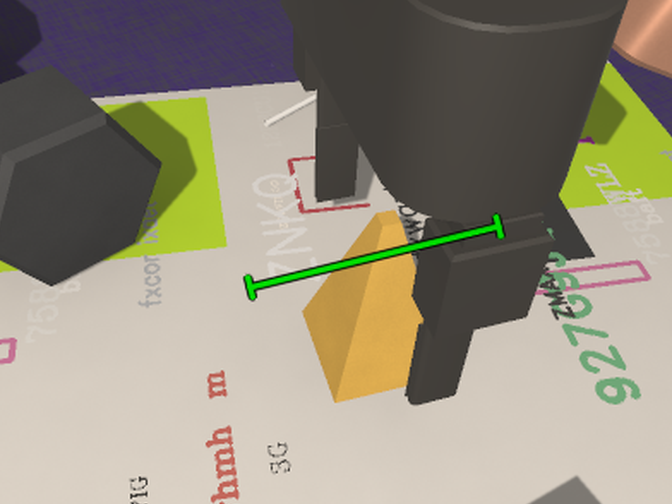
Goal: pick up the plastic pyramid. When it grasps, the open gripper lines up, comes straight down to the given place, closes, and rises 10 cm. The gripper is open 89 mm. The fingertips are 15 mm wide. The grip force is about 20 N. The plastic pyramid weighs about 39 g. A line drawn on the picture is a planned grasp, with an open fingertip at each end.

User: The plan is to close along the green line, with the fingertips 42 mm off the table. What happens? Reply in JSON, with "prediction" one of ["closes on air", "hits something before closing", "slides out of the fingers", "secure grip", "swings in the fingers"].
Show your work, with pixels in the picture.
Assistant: Open fingertips: [250, 287] and [498, 226]
Way in: clear.
The fingers overlap it by 21 mm from their tips.
Width at the pads: 18 mm
Once gripped, the pads press on it about 15° from head-on.
Weight: about 39 g
Center of mass: [376, 311], 3 mm horizontally from the middle of where it's gripped
The pads can hold that.
Answer: {"prediction": "secure grip"}
